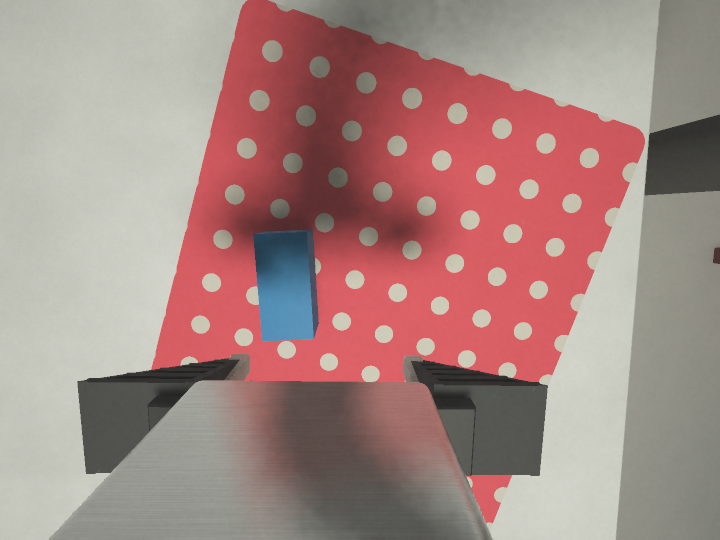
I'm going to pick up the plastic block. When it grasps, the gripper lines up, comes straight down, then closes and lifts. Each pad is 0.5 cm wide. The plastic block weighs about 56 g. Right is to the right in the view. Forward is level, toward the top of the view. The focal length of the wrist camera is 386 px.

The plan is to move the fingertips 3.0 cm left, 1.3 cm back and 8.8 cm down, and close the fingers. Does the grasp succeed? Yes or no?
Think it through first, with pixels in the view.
Open fingertips: (241, 329) and (339, 330)
Their height above the table: 1.1 cm
Way in: clear.
The fingers overlap it by 2.1 cm from their tips.
Width at the pads: 2.9 cm
Once gripped, the pads press on it head-on.
Weight: about 56 g
Center of mass: (288, 282), 3.1 cm horizontally from the middle of where it's gripped
The pads can hold that.
Answer: Yes

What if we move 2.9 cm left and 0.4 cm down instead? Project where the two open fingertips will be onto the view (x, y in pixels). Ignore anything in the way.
(183, 359) and (333, 361)

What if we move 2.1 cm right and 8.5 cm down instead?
(319, 311) and (418, 312)
